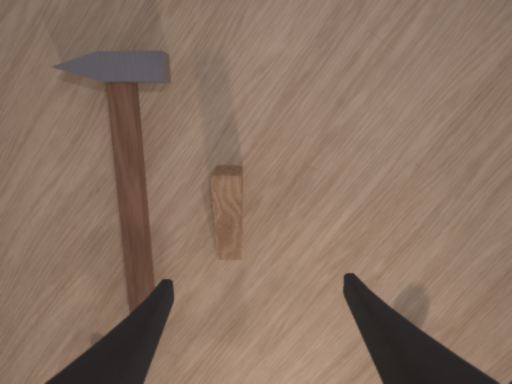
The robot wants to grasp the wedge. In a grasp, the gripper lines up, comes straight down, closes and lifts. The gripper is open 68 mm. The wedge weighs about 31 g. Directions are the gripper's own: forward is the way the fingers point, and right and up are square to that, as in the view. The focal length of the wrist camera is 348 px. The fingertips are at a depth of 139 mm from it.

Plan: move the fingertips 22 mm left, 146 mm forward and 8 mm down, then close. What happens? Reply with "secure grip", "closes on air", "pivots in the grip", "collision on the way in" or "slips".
secure grip

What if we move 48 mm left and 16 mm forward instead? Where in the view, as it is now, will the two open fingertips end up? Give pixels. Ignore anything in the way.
[73, 274] and [225, 269]

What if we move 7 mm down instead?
[175, 304] and [342, 299]

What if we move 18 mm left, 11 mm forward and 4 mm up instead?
[137, 269] and [295, 264]

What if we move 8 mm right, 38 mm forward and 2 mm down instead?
[205, 255] and [339, 250]
